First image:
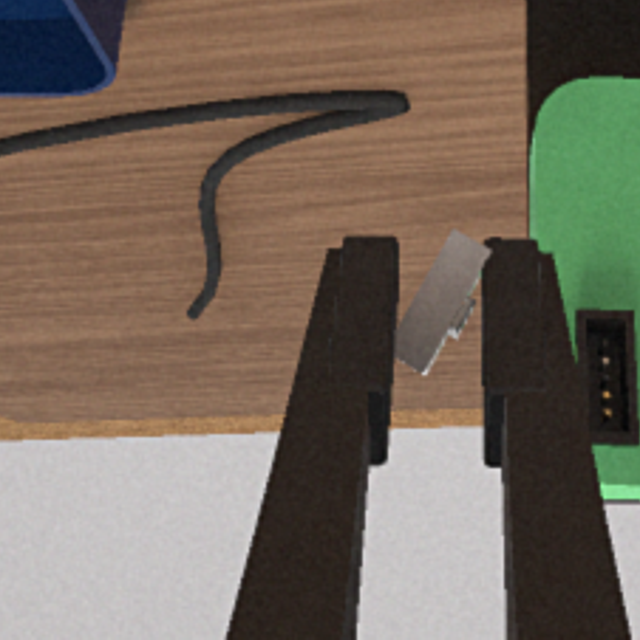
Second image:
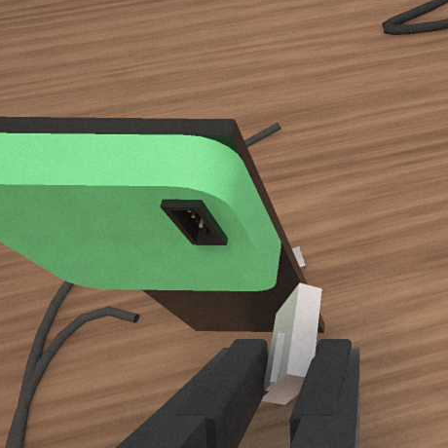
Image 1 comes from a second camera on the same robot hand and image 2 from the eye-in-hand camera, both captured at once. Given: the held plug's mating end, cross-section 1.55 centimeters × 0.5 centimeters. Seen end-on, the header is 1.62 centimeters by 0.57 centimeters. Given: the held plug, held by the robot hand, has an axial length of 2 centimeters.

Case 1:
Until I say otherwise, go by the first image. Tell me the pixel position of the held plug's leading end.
x=439, y=313
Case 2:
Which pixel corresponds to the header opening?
x=607, y=374
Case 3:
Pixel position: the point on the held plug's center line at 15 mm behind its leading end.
x=438, y=303
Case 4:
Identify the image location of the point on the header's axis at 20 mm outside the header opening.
x=625, y=341
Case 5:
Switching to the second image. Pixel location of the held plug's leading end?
x=298, y=300
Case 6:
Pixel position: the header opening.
x=195, y=227
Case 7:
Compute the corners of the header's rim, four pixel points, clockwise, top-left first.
x=169, y=210, x=195, y=210, x=219, y=243, x=196, y=242
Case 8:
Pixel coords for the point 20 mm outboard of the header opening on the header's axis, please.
x=175, y=312
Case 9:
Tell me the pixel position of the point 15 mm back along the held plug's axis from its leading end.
x=289, y=366
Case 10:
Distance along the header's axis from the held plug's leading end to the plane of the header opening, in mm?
15.6 mm
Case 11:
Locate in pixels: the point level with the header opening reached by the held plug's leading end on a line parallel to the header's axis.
x=305, y=237
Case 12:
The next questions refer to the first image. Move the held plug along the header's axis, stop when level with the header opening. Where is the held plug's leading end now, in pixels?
x=437, y=341
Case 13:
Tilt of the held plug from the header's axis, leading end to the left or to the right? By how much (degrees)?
Right, 1.0°
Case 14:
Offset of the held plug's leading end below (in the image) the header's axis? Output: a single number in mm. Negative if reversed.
-4.7
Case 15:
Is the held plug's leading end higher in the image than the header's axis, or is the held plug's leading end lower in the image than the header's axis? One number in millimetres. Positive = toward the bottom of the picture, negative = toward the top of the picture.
-4.7
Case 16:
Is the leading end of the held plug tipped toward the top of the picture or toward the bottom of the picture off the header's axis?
Up
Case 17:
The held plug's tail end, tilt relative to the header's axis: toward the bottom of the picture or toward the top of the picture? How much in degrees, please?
Down, 10.0°
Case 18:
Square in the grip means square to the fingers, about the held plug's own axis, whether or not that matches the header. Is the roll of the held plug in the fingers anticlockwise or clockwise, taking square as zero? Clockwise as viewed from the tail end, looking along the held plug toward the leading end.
Clockwise
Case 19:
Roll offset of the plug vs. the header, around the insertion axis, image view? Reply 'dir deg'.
cw 28.6
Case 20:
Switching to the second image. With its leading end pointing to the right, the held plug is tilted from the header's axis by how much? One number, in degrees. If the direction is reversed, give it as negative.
+2.4
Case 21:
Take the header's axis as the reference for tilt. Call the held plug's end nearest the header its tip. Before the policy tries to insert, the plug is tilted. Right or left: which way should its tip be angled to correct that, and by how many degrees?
Left, 2.4 degrees
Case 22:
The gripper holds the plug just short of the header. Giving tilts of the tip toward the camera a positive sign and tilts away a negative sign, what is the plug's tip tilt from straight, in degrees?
-9.7°
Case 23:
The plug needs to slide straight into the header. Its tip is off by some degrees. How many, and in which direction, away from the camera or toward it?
9.7 degrees, away from the camera.
